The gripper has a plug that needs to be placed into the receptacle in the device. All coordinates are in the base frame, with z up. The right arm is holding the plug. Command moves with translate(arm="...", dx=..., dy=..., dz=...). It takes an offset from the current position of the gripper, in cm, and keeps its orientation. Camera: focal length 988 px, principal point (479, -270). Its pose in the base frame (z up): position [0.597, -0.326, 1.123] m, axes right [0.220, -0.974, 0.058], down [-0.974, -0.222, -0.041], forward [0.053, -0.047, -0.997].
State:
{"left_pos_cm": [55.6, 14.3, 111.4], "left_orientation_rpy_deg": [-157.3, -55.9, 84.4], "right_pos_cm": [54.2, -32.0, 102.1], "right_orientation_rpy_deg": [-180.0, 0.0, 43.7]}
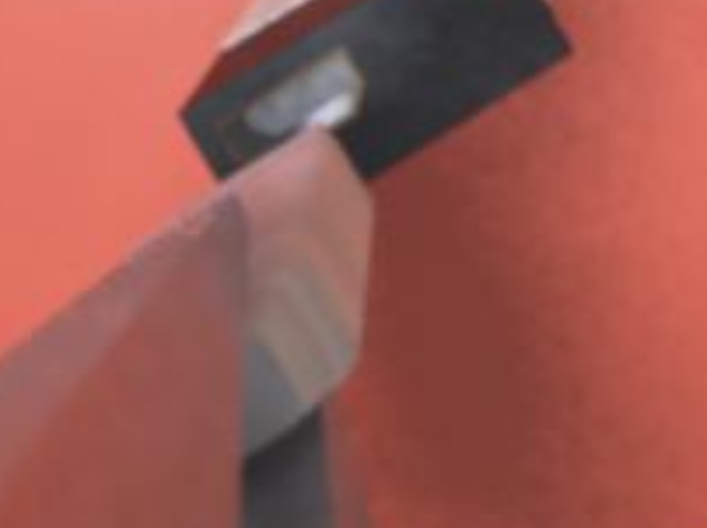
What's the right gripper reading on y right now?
-32.0 cm

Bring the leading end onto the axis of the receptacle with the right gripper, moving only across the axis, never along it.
translate(arm="right", dx=0.0, dy=0.0, dz=0.0)
